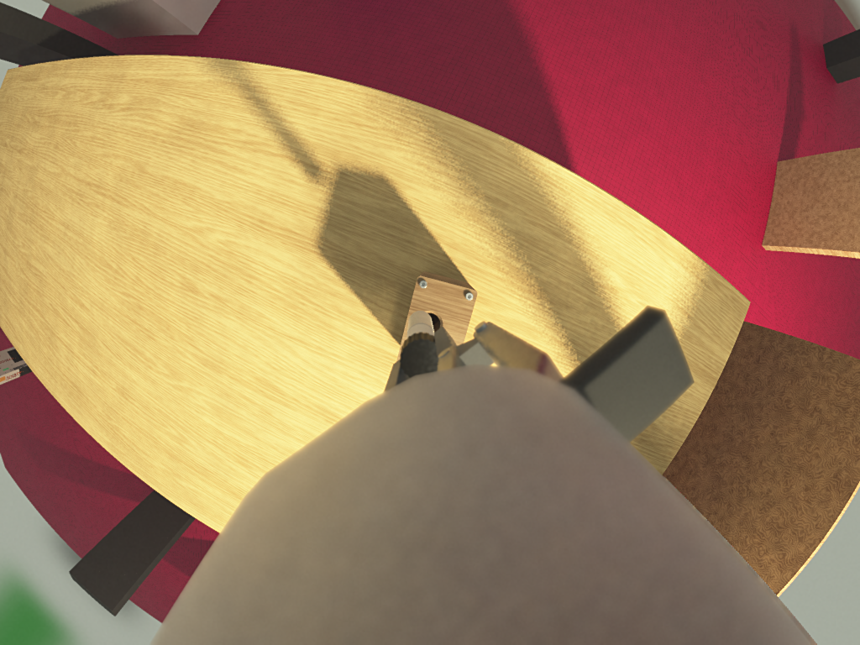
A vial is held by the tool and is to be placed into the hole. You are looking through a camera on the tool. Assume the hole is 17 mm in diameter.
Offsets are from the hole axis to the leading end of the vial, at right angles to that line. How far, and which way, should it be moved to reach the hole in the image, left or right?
6 mm right
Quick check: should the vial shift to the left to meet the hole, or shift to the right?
It should shift to the right.
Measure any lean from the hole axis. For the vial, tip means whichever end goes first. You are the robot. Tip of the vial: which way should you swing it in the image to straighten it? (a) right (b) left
a
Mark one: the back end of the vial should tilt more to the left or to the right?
left
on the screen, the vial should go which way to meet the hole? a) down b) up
a
